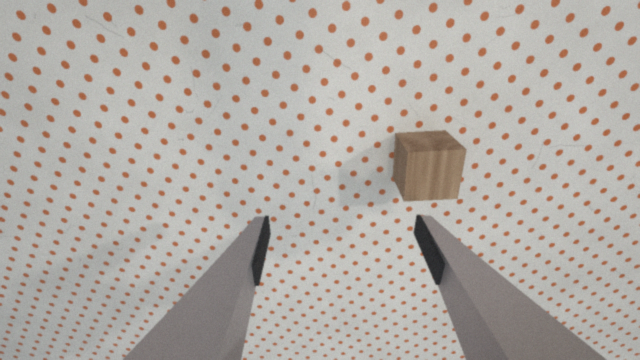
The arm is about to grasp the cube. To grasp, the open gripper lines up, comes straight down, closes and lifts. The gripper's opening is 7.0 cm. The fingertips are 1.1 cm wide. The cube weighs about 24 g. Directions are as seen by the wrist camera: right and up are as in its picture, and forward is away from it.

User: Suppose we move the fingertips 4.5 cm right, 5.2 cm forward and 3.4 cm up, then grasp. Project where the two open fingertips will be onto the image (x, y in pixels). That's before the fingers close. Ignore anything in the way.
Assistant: (351, 161) and (458, 160)

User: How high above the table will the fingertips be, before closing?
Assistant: 1.7 cm

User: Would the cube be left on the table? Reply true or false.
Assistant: false

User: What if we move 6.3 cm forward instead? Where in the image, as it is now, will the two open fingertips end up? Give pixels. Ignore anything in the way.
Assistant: (284, 211) and (386, 210)

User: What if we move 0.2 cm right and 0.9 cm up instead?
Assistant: (275, 206) and (419, 205)

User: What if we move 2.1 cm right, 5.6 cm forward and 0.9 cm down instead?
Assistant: (314, 226) and (419, 225)

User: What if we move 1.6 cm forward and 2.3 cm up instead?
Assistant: (274, 176) and (405, 175)

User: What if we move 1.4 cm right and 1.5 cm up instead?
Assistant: (299, 194) and (444, 193)

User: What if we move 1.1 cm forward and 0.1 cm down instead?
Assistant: (273, 223) and (408, 222)

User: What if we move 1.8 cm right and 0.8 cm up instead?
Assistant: (306, 208) and (451, 207)
